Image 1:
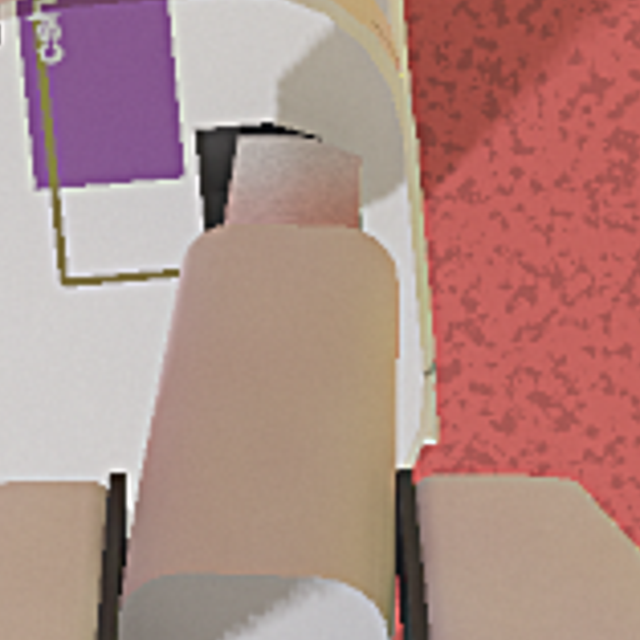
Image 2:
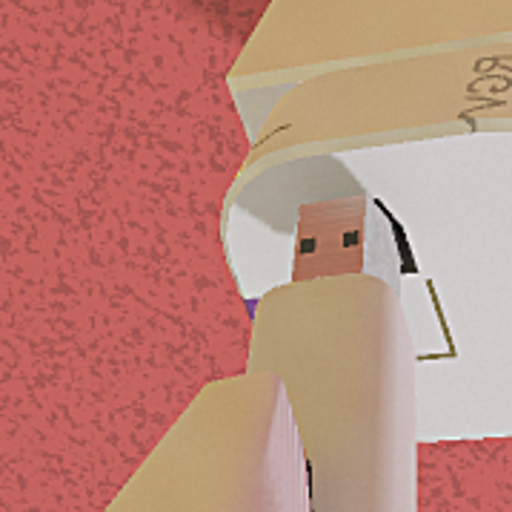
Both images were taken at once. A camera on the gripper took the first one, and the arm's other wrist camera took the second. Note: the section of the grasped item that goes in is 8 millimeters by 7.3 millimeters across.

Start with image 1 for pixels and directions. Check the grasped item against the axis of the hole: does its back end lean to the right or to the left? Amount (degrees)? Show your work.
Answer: Tip at x=301, y=195
30 mm back along its center line: x=268, y=528
If it were straight, that would be at x=317, y=424
The difference has a component of 53.9 px to the left
At about 21.68 px/mm, that's 53.9 / 21.68 = 2.5 mm
Its back end leans asin(2.5 / 30) = 5° that way, so its tip points to the right
Answer: 5 deg left
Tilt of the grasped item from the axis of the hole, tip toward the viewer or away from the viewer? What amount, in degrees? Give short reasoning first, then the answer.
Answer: If it were straight, the grasped item would be seen about 20° from end-on
It's seen about 30° from end-on
Its back end leans 30 - 20 = 10° away from the viewer, so its tip points toward the viewer
Answer: 10 deg toward
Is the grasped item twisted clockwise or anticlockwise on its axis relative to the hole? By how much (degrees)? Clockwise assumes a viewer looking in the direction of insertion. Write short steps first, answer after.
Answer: Across its tip, its midline runs from x=240, y=194 to x=362, y=196
Matched to the hole, that would run from x=240, y=198 to x=362, y=192
So it's rolled about 4° clockwise
Answer: 4 deg clockwise
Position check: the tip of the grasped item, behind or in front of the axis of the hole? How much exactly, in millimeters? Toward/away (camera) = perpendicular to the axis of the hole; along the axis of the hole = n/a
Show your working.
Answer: Image 1: tip at x=301, y=195, hole at x=263, y=190
Image 2: tip at x=344, y=232, hole at x=359, y=240
Let g be the gap along the axis, d the offset away from image 1's camera, and s the offset to the right in image 1
s ≈ 2.2 mm
In image 1 it looks 0.3 mm out along the axis: 0.34 g + 0.94 d - 0.02 s = 0.3
In image 2 it looks -0.1 mm out along the axis: 0.63 g - 0.41 d - 0.66 s = -0.1
Solving: g = 1.9 mm, d = -0.3 mm
Answer: 0.3 mm in front
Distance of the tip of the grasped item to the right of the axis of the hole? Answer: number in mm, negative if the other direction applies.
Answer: 2.2
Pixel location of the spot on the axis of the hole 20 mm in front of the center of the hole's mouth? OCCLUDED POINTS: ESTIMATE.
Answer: x=266, y=325
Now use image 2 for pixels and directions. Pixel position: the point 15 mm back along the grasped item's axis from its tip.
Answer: x=334, y=361
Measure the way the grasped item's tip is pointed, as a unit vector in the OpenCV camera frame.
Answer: [0.08, -0.48, 0.88]
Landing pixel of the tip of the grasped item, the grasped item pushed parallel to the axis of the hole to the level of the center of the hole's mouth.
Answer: x=349, y=218
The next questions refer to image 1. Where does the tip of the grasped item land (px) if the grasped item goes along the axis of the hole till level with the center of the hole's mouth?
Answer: x=300, y=184
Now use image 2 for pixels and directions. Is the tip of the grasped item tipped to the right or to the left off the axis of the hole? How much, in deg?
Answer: 11 deg left
